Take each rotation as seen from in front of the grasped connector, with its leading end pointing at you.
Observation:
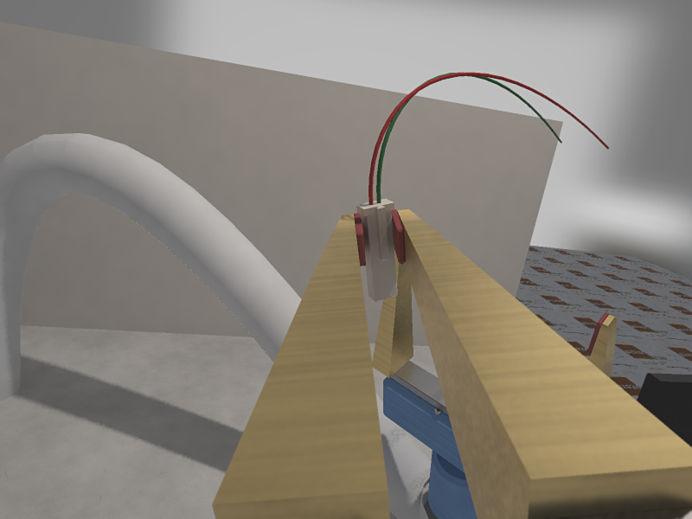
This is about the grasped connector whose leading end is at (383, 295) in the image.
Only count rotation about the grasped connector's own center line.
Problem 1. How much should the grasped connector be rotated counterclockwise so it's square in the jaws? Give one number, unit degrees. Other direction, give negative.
21
